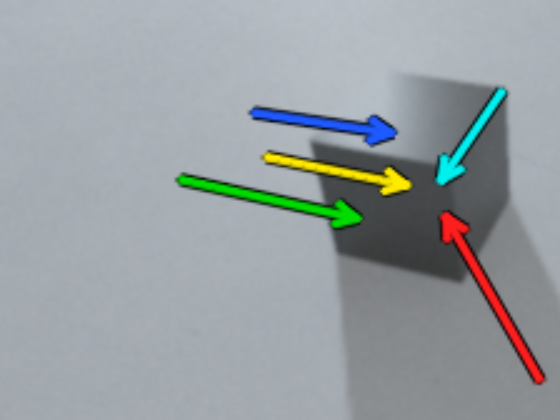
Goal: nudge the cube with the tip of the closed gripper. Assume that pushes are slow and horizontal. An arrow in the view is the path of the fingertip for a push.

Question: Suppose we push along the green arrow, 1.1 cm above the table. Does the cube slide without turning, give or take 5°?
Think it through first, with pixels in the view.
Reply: The push goes from (181, 179) to (356, 218).
In the view, it goes mostly right.
The center of mass is at (420, 171). Projected to the push's height, it's at (422, 191).
The push's line passes below the center of mass.
Pushing right, below the center of mass, turns it counterclockwise.
Answer: No
